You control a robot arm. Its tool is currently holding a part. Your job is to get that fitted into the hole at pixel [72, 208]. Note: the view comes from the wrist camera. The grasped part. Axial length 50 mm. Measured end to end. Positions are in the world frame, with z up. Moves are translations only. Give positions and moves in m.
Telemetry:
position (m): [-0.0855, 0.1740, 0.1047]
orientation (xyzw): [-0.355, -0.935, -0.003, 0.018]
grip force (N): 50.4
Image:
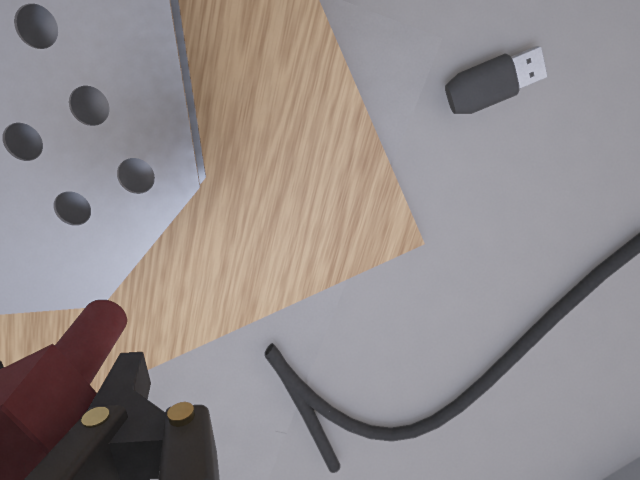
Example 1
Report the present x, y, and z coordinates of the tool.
[-0.0855, 0.1740, 0.1047]
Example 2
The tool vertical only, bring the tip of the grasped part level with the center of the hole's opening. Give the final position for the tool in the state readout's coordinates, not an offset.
[-0.0855, 0.1740, 0.0429]
